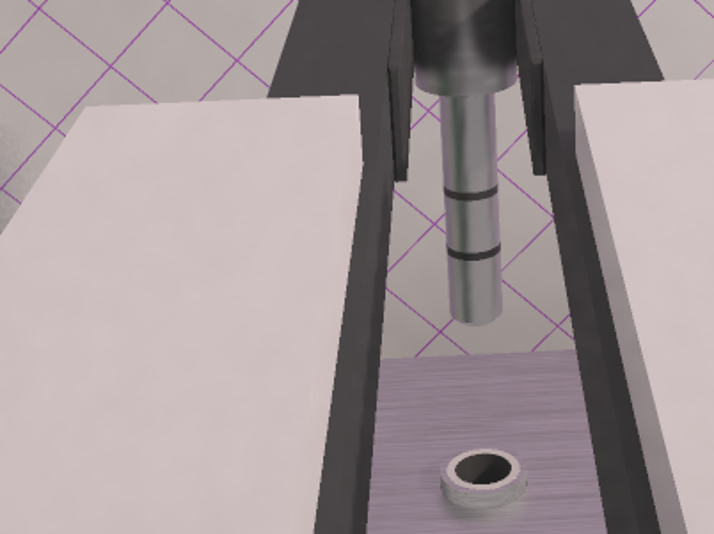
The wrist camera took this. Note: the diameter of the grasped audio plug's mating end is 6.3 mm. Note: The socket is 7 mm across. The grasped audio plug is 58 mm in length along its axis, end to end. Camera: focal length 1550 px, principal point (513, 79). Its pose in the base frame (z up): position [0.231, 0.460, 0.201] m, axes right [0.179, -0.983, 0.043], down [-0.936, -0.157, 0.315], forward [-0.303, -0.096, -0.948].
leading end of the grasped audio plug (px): (476, 317)
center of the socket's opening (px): (483, 469)
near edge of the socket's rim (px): (483, 485)
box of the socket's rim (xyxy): [455, 453, 511, 485]
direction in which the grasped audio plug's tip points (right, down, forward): [0.03, 0.95, 0.32]
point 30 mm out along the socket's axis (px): (473, 247)
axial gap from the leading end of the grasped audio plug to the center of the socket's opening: 2.1 cm
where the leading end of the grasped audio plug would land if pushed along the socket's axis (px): (483, 469)
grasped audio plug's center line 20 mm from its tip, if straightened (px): (469, 162)
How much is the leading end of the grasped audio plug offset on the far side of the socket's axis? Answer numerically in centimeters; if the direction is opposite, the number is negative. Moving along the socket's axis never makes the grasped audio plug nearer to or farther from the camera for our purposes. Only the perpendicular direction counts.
0.0
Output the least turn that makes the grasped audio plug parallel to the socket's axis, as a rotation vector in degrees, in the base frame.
[0, 0, 0]
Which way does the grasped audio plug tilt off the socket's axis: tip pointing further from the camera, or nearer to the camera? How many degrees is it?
0.0 degrees
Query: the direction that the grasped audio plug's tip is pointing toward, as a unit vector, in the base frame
[-0.98, -0.21, 0.00]
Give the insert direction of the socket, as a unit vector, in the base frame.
[-0.98, -0.21, 0.00]
